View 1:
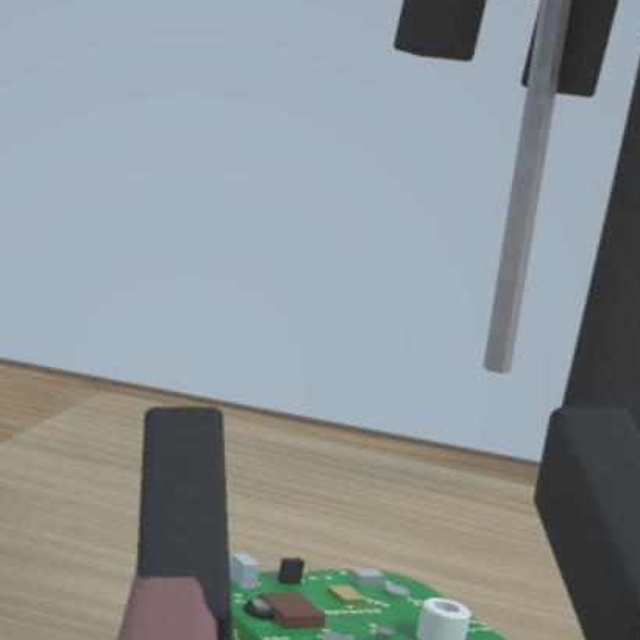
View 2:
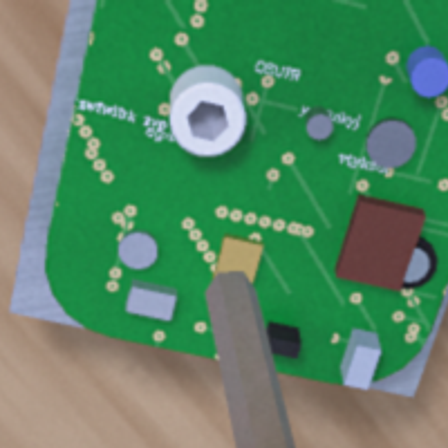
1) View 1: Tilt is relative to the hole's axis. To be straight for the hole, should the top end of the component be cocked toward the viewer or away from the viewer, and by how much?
Away from the viewer, 2°
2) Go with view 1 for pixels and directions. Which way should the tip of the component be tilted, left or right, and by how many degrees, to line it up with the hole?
Left, 3 degrees
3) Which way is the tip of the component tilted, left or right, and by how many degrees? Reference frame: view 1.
Right, 3 degrees
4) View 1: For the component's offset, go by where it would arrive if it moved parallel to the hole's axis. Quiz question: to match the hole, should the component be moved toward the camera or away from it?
Away from it
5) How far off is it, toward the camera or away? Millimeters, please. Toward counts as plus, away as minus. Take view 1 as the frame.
+0.7 mm
